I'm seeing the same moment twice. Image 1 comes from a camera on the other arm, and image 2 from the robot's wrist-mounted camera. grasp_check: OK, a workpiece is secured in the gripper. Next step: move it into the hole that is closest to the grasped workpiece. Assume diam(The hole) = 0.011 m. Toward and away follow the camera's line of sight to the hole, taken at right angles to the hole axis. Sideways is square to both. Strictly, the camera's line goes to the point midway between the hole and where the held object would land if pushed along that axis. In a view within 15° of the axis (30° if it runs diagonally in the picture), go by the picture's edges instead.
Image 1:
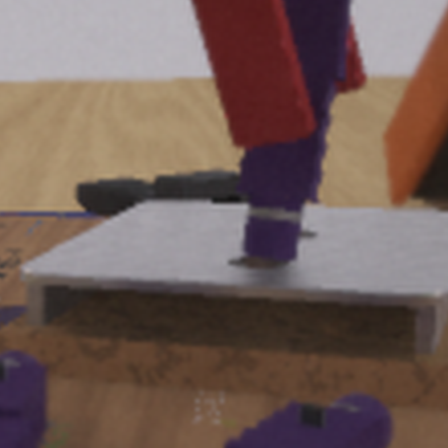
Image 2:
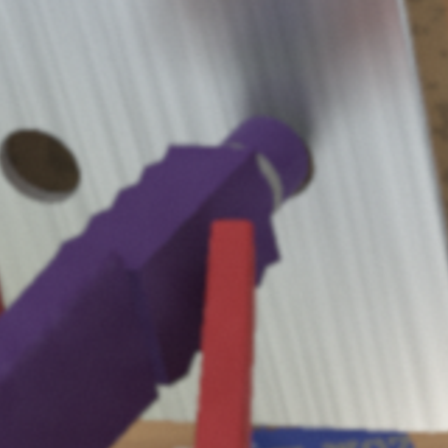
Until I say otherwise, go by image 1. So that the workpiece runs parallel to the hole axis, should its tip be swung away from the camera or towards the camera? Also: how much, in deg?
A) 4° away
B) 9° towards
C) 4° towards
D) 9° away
D

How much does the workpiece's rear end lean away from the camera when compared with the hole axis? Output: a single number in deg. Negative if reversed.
9

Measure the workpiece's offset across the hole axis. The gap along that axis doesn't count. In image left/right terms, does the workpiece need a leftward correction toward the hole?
Yes

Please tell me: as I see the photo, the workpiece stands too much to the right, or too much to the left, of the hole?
Too much to the right

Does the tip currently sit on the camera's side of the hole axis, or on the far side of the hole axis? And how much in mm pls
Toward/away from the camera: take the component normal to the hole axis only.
1 mm to the camera's side

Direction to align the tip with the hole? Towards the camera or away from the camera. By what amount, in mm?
1 mm away
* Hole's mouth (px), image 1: (258, 262)
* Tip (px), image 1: (268, 258)
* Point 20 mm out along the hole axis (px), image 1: (261, 149)
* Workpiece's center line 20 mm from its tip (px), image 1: (285, 144)
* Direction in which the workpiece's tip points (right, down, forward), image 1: [-0.13, 0.98, 0.12]
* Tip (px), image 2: (271, 152)
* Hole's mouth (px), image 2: (268, 161)
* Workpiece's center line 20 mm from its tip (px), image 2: (179, 250)
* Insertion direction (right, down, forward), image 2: [0.25, -0.41, 0.88]
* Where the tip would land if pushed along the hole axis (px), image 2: (274, 146)
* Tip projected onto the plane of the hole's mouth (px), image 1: (268, 264)
